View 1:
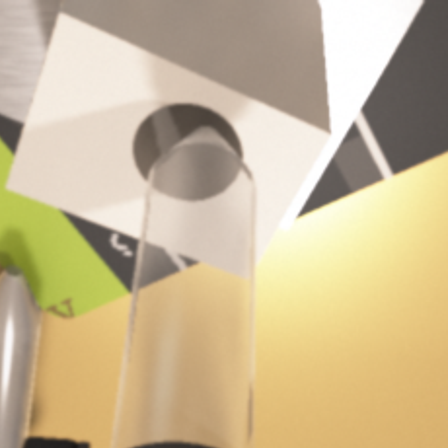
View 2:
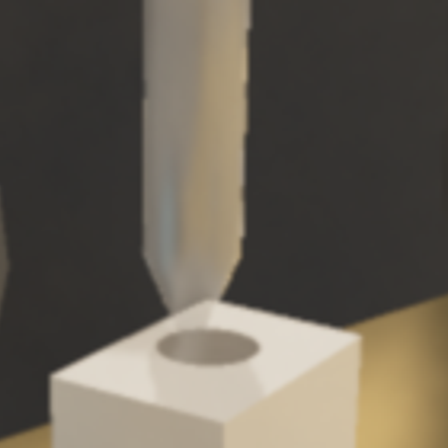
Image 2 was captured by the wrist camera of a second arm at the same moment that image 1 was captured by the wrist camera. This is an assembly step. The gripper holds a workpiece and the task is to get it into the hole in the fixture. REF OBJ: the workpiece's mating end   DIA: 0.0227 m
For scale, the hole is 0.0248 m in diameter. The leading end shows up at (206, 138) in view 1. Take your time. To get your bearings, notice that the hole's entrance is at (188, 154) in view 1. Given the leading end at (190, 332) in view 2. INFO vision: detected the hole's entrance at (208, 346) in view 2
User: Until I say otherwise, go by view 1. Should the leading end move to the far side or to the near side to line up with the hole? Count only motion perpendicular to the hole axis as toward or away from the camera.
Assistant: Far side
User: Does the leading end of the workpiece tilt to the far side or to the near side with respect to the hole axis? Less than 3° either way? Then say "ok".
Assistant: ok
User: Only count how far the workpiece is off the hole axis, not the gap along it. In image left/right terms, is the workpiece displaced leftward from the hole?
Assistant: No
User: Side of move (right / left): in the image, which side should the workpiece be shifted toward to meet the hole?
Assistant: Left
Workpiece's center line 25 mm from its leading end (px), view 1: (201, 205)
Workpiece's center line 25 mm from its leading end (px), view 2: (192, 233)
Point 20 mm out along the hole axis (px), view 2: (210, 266)
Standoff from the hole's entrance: 0.002 m
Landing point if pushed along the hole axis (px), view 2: (190, 338)
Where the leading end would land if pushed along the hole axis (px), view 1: (206, 134)
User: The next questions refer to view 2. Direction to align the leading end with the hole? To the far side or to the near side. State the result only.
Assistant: Near side
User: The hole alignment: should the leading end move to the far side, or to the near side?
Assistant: Near side
